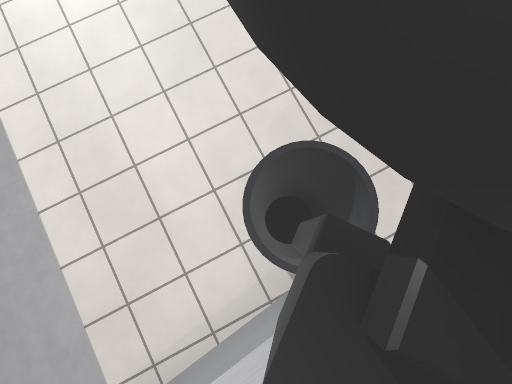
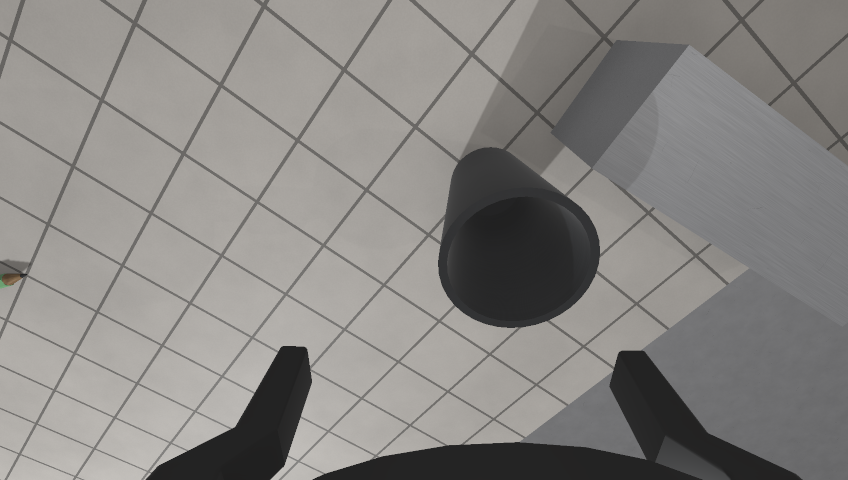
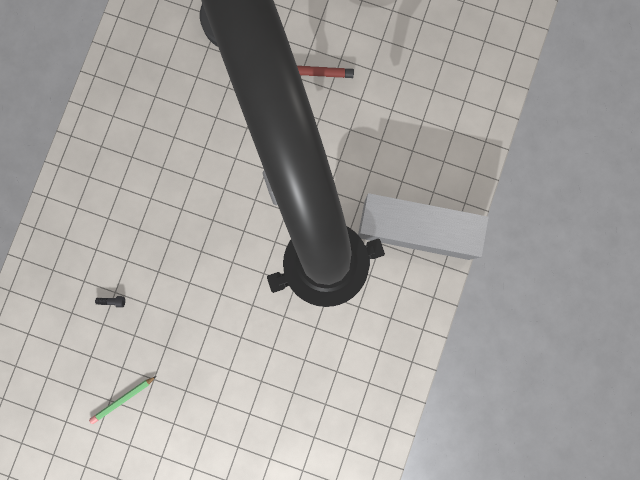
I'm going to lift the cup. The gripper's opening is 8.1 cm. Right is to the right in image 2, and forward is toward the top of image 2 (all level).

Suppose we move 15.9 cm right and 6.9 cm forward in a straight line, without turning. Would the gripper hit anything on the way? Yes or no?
No
